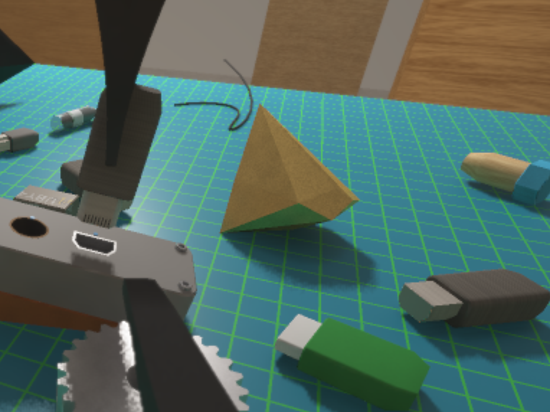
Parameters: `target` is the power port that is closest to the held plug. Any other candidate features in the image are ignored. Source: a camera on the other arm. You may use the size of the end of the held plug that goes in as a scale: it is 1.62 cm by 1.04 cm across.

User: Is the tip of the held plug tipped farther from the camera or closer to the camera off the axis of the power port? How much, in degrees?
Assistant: closer, 6 degrees
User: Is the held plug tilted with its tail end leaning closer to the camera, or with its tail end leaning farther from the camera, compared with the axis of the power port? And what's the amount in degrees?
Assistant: farther, 6 degrees
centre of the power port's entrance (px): (94, 244)
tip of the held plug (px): (96, 220)
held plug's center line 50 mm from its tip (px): (132, 97)
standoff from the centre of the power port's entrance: 11 mm
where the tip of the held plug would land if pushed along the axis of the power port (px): (89, 242)
